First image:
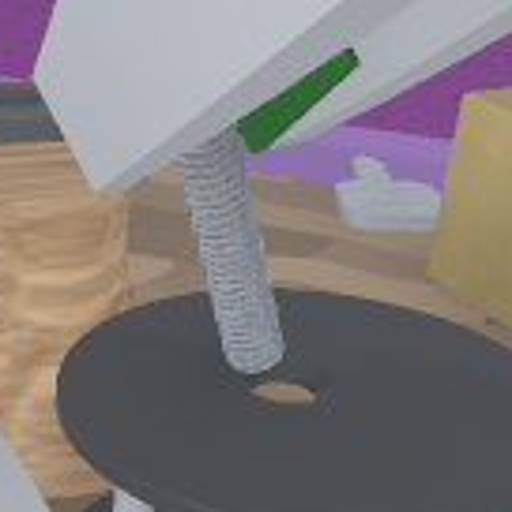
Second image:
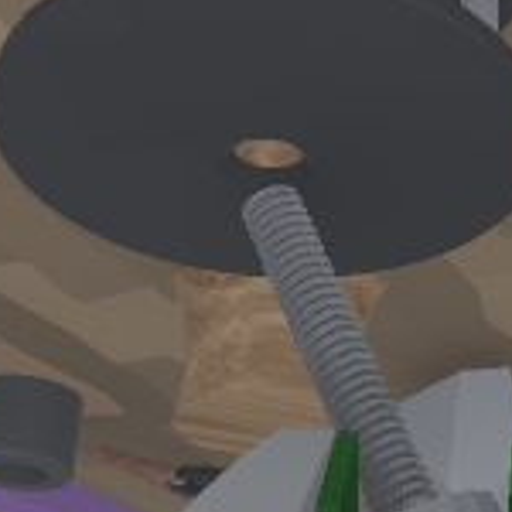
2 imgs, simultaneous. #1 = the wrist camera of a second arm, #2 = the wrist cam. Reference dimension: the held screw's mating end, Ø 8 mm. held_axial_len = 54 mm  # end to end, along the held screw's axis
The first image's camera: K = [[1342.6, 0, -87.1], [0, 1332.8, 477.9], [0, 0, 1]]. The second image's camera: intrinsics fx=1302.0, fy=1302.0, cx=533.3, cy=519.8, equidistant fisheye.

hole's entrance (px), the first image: (286, 380)
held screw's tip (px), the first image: (255, 353)
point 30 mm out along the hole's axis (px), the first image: (320, 167)
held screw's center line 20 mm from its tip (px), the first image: (230, 247)
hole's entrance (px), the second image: (266, 167)
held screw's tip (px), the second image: (270, 203)
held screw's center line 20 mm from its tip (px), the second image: (326, 331)
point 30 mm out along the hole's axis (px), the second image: (241, 392)
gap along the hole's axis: 1.7 mm
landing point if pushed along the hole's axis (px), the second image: (271, 192)
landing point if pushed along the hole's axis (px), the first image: (253, 364)

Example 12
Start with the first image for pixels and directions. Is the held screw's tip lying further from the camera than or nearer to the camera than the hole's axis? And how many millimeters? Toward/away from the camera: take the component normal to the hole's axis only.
3.6 mm further

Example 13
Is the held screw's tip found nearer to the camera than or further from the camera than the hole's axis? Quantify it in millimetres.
3.6 mm further

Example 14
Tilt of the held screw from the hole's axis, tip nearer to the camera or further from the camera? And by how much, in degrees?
21 degrees further

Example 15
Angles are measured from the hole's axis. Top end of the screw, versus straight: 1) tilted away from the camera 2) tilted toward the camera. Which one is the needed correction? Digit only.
1

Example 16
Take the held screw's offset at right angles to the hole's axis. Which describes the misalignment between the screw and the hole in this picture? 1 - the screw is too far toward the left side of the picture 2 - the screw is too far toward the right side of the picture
1

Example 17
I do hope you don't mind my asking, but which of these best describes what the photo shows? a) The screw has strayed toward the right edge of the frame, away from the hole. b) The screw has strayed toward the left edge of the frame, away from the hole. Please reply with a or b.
b

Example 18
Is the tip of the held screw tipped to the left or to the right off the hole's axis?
right

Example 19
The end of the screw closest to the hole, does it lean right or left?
It leans right.
